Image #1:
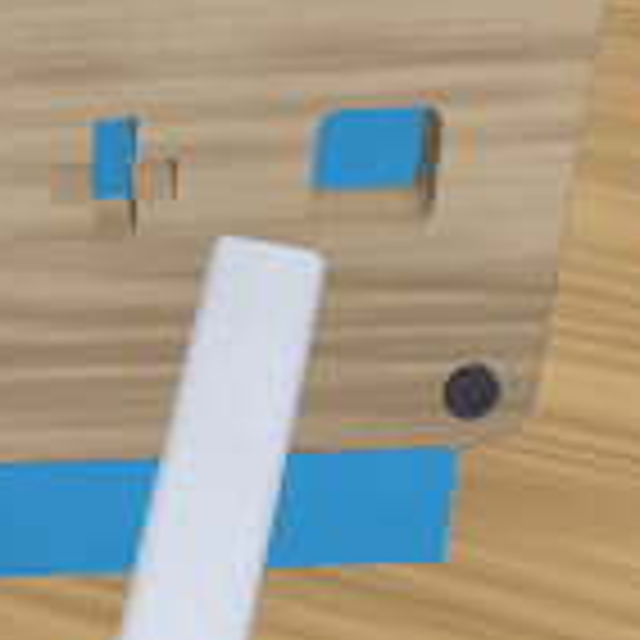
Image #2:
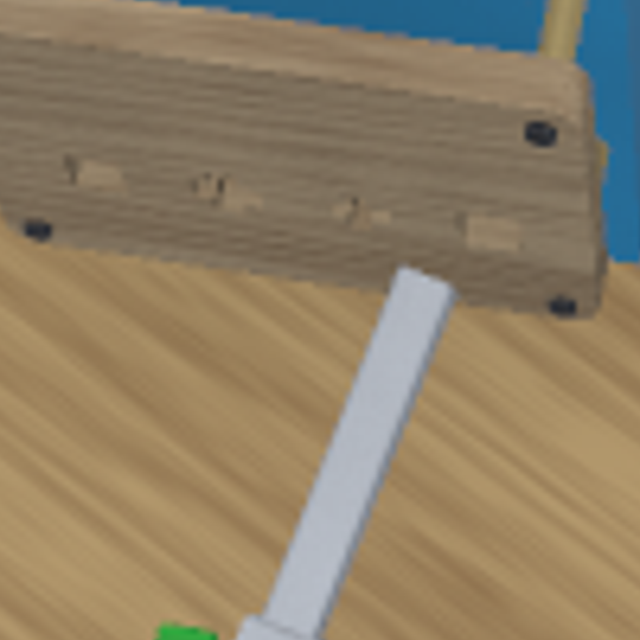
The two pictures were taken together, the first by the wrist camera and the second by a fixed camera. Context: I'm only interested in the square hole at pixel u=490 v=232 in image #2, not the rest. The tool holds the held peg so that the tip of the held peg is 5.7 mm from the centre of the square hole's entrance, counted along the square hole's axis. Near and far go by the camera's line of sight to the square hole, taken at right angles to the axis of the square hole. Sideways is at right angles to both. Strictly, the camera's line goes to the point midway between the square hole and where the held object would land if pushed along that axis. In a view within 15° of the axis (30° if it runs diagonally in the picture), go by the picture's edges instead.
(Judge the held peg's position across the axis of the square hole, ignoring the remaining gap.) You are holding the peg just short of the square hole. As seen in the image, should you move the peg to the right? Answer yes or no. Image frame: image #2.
Yes
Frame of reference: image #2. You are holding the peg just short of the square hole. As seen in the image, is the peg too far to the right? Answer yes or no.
No
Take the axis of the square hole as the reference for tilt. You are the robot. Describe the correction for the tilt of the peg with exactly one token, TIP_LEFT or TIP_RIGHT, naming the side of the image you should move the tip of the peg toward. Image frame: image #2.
TIP_LEFT
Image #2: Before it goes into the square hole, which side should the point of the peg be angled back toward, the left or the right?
It should be angled back toward the left.
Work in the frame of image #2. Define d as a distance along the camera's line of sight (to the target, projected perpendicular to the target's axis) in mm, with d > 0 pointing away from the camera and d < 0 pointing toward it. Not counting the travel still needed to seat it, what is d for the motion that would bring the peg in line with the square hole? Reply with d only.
-7.3
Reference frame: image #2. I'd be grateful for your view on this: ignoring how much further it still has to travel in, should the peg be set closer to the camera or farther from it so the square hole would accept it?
closer
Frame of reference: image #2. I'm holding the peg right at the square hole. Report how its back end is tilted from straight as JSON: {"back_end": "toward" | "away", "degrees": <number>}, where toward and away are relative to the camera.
{"back_end": "away", "degrees": 21}
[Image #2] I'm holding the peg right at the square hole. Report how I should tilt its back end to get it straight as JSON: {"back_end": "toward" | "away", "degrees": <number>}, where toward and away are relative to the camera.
{"back_end": "toward", "degrees": 21}
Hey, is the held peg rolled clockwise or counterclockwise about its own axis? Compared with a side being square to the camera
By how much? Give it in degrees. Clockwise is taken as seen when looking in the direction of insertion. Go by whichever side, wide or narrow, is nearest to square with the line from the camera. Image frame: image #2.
Hard to tell from this view: somewhere between 12 deg clockwise and 39 deg counterclockwise. I'd look again from closer, or from another side.
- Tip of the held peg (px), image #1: x=263, y=286
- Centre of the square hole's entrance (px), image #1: x=375, y=171
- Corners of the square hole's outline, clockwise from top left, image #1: x=317, y=111, x=446, y=105, x=430, y=229, x=307, y=234
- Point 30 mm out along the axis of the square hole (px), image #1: x=442, y=375
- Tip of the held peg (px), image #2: x=429, y=279
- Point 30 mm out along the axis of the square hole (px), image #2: x=451, y=424
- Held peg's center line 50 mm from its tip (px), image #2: x=301, y=603
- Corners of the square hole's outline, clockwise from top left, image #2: x=455, y=211, x=519, y=220, x=524, y=253, x=461, y=244
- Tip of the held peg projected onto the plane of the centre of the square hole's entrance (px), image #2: x=436, y=244
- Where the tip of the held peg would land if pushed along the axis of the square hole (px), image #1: x=255, y=251
